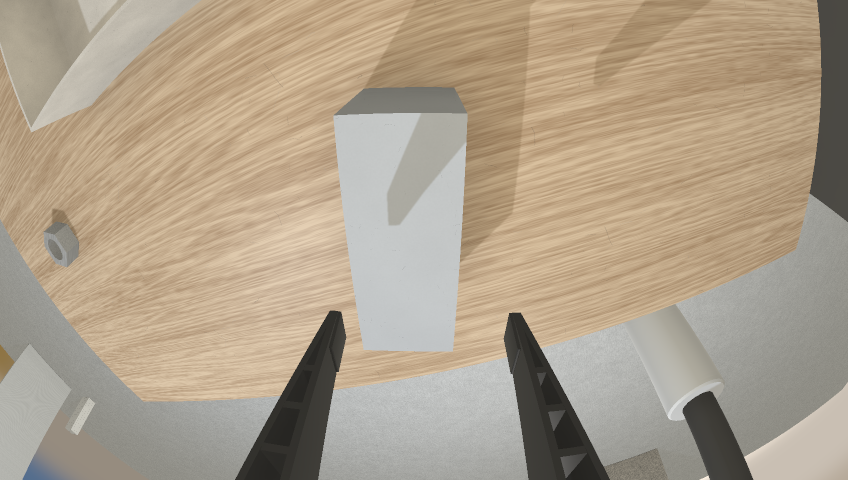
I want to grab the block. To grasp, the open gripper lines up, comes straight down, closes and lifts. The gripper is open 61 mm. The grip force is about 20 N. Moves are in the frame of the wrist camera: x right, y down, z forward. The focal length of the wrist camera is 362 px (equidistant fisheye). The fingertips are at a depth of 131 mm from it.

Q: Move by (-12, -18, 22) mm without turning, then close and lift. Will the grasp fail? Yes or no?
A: Yes
